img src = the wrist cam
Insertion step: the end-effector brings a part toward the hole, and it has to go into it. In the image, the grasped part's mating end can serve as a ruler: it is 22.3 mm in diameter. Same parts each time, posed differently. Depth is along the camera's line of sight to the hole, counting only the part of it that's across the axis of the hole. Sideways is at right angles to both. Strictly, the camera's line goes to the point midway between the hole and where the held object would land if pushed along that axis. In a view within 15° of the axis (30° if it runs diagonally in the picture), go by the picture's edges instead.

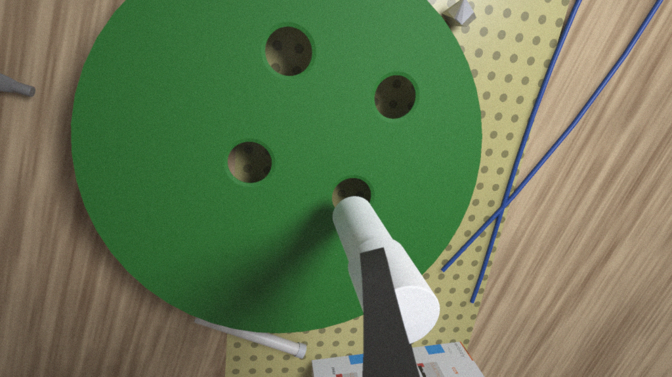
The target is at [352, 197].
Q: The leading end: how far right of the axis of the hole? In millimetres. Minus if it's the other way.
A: -5
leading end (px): [352, 215]
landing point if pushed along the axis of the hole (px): [345, 201]
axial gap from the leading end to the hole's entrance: 21 mm

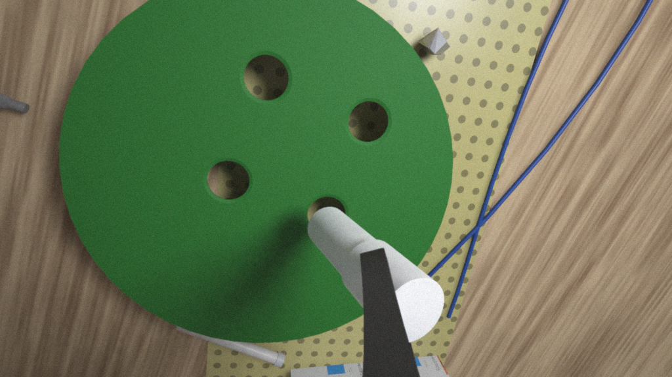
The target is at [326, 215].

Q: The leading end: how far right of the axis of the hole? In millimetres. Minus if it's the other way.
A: -2
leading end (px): [327, 226]
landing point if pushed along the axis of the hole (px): [320, 205]
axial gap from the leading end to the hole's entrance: 31 mm

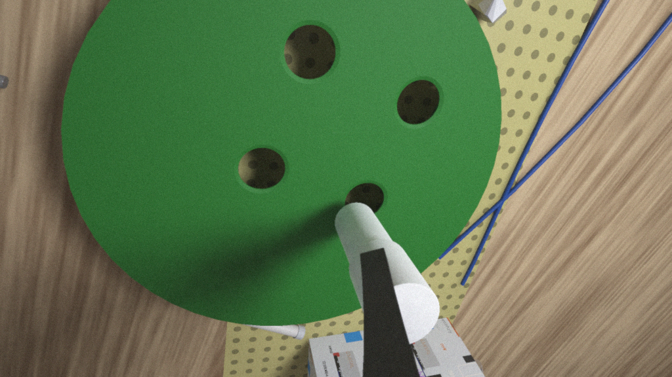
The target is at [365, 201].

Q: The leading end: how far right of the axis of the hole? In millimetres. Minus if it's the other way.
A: -10
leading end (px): [354, 221]
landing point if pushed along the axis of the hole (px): [348, 208]
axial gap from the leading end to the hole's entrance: 14 mm

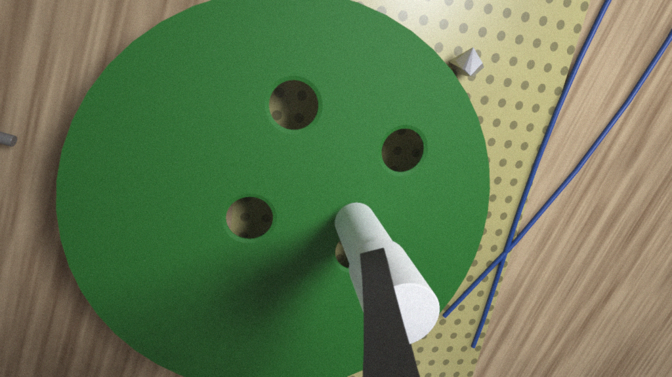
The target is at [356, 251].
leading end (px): [354, 221]
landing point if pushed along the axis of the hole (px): [354, 220]
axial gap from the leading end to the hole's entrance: 1 mm

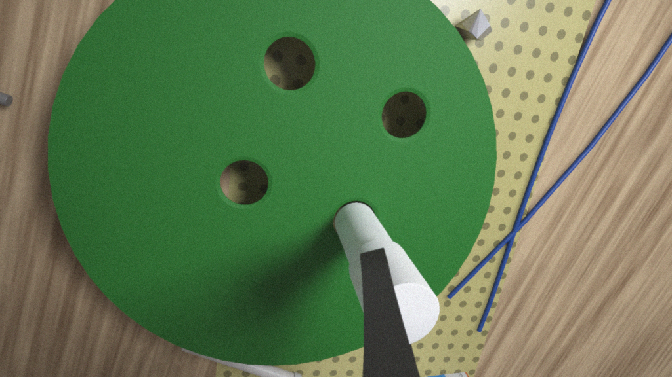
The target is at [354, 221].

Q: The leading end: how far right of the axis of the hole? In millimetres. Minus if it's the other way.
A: 0
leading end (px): [354, 221]
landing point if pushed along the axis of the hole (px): [354, 221]
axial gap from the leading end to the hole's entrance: 0 mm

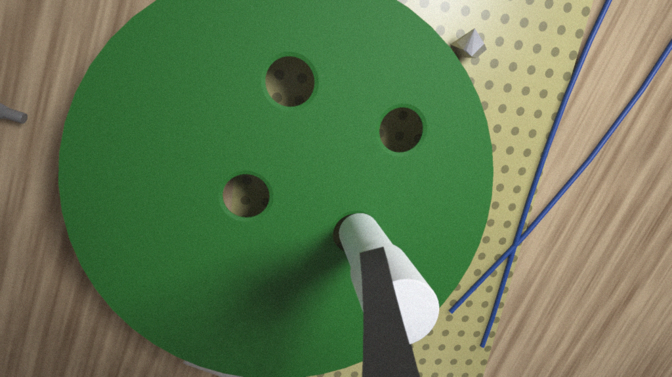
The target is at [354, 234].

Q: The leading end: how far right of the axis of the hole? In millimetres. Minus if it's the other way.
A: 3
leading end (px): [358, 232]
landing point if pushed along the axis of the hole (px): [358, 231]
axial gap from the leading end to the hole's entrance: 2 mm

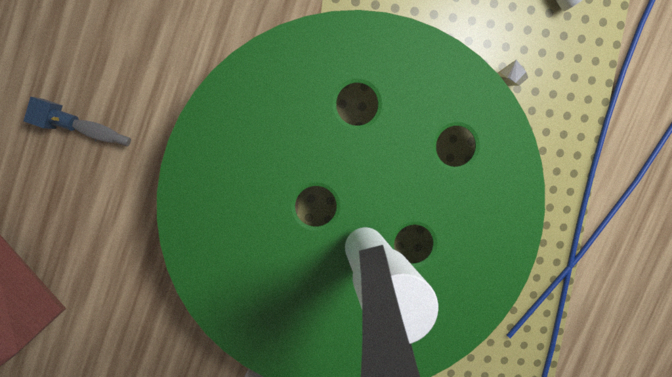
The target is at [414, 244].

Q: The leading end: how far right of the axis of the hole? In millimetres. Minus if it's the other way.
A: -31
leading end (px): [364, 246]
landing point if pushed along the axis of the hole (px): [362, 242]
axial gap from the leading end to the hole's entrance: 9 mm

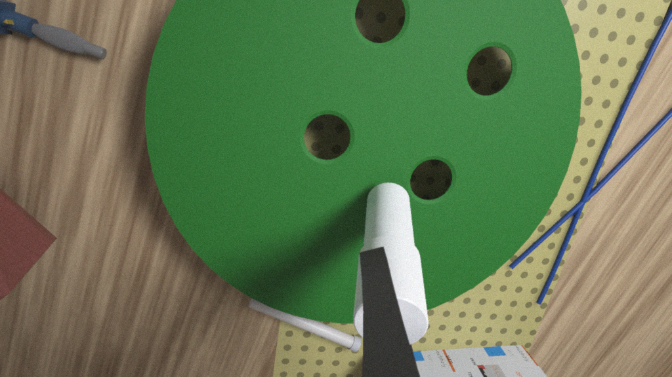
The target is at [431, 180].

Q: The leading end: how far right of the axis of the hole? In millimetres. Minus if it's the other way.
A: -25
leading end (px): [388, 201]
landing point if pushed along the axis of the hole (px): [385, 196]
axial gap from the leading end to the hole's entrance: 6 mm
